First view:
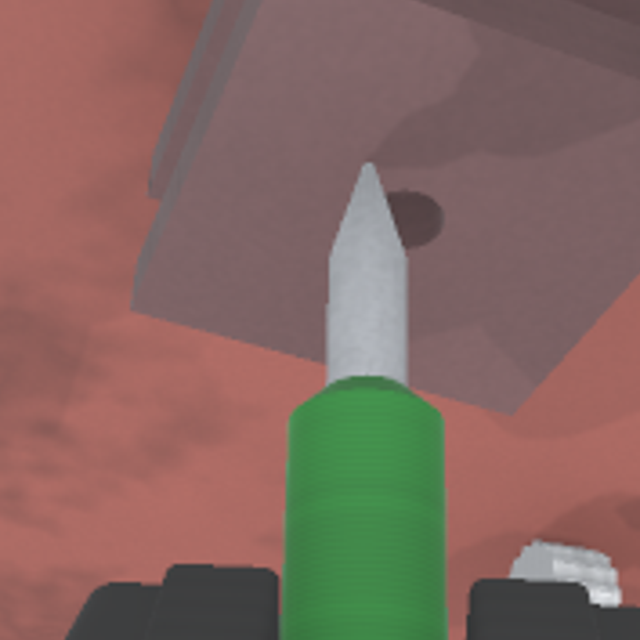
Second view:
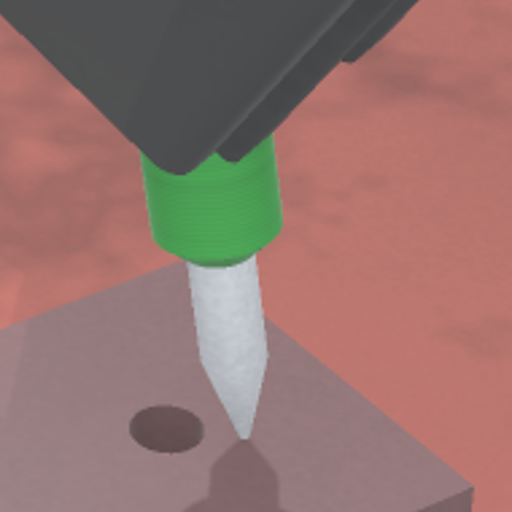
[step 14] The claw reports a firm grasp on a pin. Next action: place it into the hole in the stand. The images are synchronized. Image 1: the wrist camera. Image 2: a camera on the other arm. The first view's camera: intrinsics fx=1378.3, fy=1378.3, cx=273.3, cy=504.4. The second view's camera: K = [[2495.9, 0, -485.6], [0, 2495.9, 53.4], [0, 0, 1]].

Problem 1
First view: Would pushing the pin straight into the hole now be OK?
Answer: No. Swing the pin's back end 9° toward the camera, pivoting on its tip. Shift the pin 2.4 mm right and 5.3 mm away from the camera. Then guide it straight in.
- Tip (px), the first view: (368, 165)
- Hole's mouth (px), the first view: (403, 220)
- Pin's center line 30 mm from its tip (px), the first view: (364, 599)
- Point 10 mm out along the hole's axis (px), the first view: (401, 334)
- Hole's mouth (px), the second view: (166, 429)
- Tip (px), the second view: (244, 436)
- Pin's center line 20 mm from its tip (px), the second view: (215, 213)
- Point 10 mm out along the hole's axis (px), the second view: (169, 326)
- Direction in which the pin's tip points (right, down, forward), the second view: [0.23, 0.88, 0.42]
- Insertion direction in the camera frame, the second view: [0.11, 0.85, 0.51]
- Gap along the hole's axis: 0.2 mm
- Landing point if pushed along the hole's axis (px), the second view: (244, 438)
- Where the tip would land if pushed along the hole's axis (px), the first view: (368, 163)
